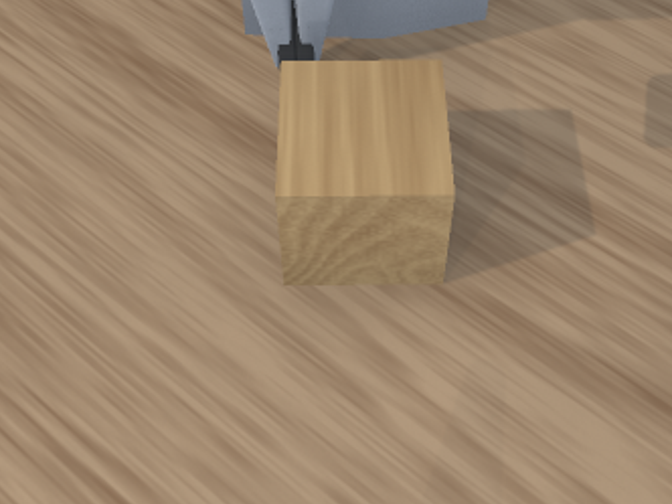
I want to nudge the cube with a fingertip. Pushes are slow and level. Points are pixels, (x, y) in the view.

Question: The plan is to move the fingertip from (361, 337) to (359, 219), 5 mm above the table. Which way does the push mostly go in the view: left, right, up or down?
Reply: up

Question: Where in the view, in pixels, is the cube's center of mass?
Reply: (362, 173)

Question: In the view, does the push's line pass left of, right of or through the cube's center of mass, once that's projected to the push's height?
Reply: Through it

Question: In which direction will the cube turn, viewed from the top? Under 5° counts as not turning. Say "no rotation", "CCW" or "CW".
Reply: no rotation
